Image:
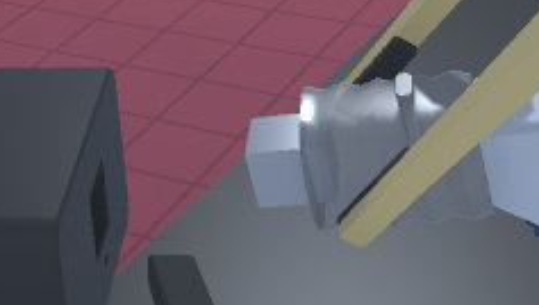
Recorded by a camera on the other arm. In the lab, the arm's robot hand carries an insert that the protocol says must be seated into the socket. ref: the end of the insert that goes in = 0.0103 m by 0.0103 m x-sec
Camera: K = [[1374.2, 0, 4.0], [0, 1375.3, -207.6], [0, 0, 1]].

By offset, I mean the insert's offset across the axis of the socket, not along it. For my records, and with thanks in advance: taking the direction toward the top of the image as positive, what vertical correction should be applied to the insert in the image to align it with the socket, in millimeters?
-8.1 mm

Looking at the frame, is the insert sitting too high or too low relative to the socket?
Too high

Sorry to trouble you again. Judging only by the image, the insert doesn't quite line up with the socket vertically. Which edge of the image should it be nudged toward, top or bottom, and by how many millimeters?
Bottom, 8.1 mm

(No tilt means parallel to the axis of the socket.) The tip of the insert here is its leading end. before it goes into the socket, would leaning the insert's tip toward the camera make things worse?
no

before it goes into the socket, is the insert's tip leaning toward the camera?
no

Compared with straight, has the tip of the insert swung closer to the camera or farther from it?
farther

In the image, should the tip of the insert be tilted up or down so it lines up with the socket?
up
